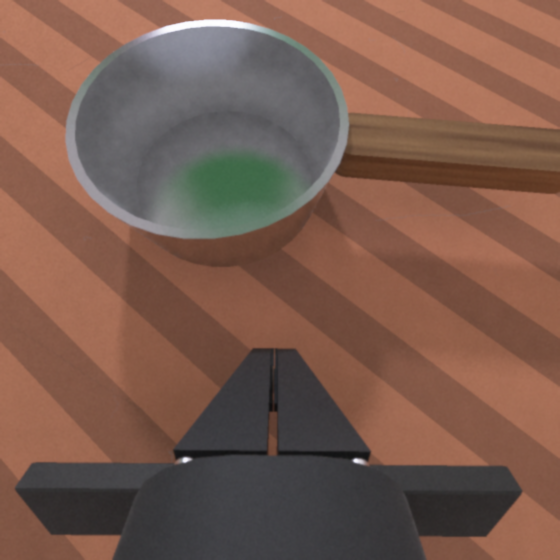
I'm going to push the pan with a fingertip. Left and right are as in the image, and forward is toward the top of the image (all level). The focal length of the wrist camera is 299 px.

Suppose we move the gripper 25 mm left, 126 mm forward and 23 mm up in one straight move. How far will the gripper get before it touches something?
About 40 mm
